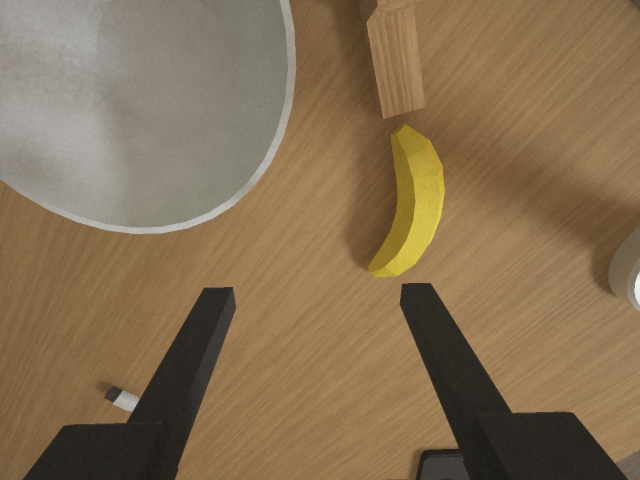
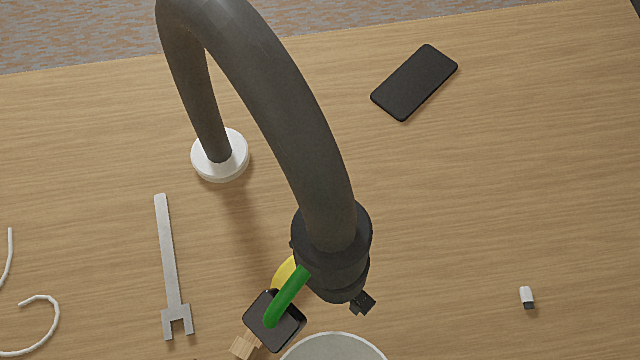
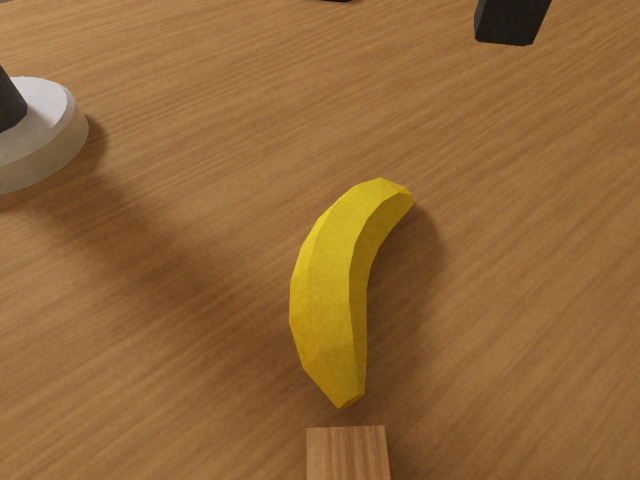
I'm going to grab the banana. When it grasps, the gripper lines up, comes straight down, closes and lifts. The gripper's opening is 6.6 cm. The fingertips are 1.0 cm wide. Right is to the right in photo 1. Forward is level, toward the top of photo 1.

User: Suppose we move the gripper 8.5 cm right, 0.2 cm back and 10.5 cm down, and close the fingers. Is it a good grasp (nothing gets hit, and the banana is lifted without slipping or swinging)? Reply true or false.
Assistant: true
